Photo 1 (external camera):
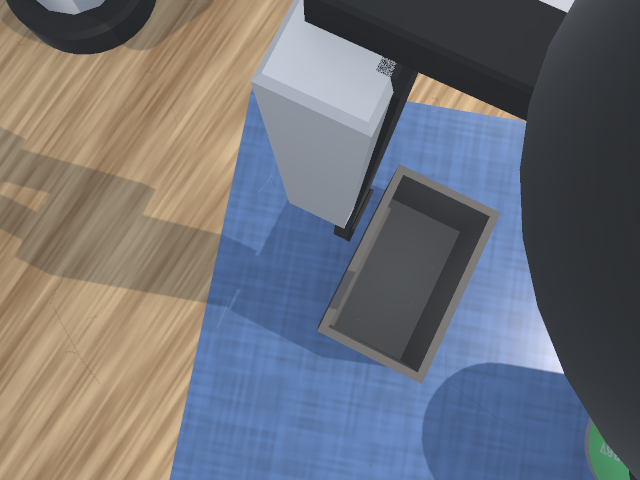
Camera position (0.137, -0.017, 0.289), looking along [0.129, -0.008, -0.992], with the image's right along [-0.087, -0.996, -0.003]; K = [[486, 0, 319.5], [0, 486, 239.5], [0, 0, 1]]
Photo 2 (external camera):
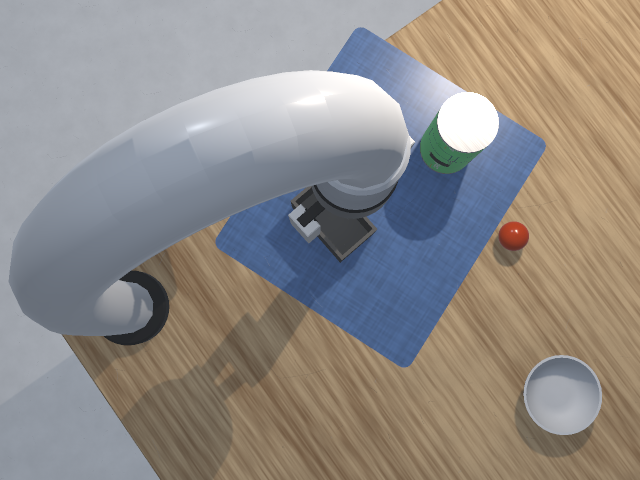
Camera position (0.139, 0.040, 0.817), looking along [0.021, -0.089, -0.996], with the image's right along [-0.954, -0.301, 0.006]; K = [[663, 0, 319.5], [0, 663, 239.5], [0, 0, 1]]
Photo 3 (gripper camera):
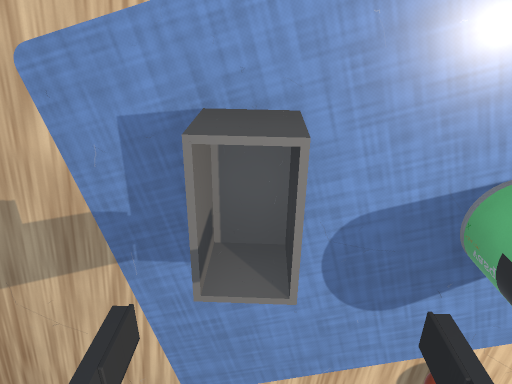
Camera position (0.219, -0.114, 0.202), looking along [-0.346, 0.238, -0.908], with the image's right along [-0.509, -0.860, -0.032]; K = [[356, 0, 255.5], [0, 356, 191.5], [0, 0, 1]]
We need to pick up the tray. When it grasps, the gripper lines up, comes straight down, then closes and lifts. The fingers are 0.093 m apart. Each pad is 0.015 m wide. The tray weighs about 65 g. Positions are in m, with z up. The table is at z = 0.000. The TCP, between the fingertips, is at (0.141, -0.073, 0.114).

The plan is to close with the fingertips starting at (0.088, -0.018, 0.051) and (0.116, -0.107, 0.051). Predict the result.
A finger catches its edge, and pushes it aside.
